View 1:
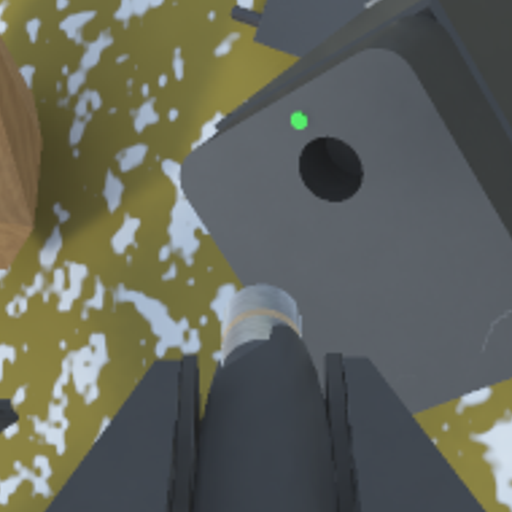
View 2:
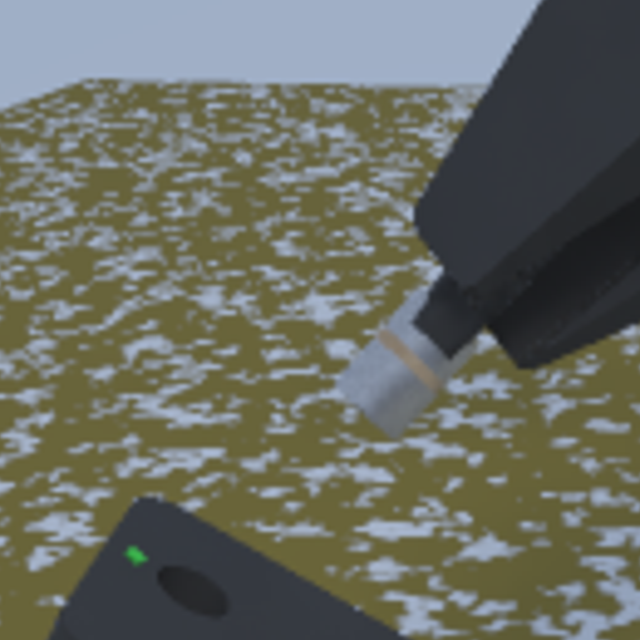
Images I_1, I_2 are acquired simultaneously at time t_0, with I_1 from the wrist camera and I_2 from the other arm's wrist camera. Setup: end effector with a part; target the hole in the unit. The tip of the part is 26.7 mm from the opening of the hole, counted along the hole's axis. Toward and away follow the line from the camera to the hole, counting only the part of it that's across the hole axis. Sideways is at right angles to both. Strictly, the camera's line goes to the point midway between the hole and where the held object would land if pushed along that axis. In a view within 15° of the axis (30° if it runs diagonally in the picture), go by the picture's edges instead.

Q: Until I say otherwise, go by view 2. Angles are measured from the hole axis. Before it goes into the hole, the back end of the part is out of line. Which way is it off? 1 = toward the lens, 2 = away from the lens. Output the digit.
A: 2

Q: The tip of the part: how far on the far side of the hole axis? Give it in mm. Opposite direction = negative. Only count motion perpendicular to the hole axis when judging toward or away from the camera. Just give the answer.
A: -0.9

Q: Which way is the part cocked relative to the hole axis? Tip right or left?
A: Left

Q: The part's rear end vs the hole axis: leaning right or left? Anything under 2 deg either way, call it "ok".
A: Right
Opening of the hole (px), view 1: (330, 169)
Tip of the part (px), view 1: (261, 317)
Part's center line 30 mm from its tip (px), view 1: (263, 485)
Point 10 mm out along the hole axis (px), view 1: (298, 201)
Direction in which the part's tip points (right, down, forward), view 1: [-0.01, -0.49, 0.87]
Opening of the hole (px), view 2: (194, 591)
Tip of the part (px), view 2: (364, 413)
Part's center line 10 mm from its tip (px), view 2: (434, 333)
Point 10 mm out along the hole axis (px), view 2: (235, 514)
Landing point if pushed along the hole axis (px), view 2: (244, 624)
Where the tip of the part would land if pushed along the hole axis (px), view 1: (351, 217)

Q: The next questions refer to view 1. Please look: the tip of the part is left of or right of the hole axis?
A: Right

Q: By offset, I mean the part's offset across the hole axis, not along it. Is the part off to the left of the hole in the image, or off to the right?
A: It's off to the right.
